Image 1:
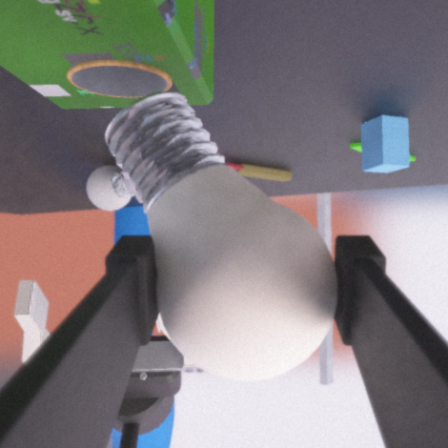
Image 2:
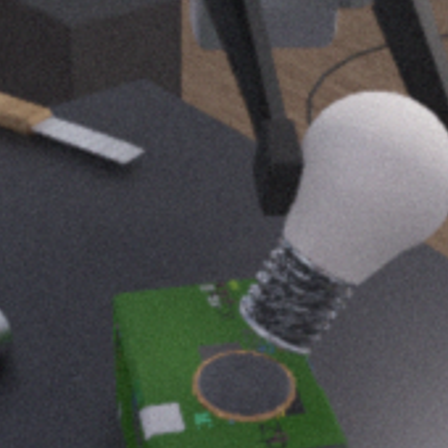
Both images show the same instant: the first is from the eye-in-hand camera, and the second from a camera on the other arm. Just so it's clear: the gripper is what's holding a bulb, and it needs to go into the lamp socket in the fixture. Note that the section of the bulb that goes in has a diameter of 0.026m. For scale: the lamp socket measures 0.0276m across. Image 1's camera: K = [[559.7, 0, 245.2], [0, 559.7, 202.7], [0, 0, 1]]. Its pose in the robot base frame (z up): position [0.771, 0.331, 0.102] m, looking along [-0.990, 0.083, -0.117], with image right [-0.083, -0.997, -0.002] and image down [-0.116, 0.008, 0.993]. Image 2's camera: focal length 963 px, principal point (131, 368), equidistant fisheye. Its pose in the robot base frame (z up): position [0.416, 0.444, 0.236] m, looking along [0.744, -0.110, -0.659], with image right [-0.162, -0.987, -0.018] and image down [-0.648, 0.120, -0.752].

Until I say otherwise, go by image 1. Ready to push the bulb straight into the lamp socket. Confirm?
No. Swing the bulb's back end 28° left and 19° away from the camera, pivoting on its leading end. Move the bulb 7.3 mm left and 8.9 mm away from the camera. Then guide it straight in.
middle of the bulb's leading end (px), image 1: (145, 120)
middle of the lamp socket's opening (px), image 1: (120, 82)
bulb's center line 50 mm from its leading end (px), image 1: (237, 271)
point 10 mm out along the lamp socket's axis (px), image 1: (119, 115)
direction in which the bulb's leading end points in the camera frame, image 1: [-0.52, -0.81, 0.28]
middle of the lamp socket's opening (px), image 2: (244, 383)
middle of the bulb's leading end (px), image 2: (273, 330)
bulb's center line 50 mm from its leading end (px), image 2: (368, 186)
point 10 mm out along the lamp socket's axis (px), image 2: (246, 357)
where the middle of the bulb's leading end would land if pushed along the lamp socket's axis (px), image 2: (269, 364)
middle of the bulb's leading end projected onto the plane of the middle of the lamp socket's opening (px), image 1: (146, 74)

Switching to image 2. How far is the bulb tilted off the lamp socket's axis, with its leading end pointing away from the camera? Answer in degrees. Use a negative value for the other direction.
-20

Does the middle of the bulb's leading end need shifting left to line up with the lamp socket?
yes
